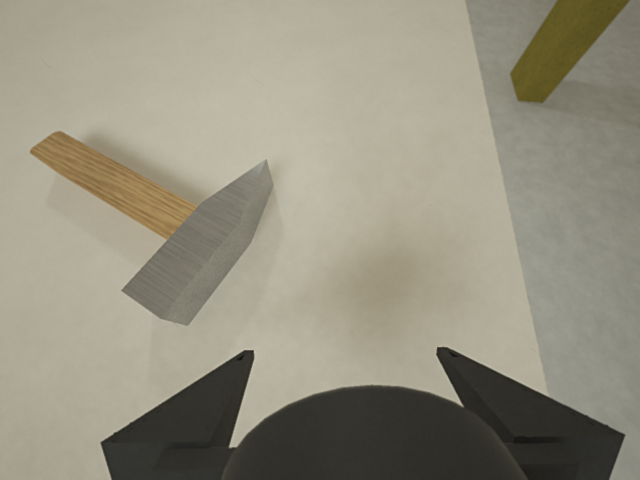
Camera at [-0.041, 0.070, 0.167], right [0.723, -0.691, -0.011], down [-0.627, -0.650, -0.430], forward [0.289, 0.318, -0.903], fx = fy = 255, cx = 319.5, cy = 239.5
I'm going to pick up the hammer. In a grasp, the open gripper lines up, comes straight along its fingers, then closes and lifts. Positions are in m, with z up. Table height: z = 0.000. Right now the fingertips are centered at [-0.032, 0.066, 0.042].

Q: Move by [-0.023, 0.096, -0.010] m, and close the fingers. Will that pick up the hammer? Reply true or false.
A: false

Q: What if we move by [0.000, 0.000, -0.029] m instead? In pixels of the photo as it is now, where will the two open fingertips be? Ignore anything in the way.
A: [266, 355] and [415, 352]

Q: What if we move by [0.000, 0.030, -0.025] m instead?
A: [232, 313] and [375, 311]

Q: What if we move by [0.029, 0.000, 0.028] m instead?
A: [297, 294] and [511, 290]

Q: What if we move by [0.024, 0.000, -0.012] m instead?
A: [297, 319] and [454, 316]
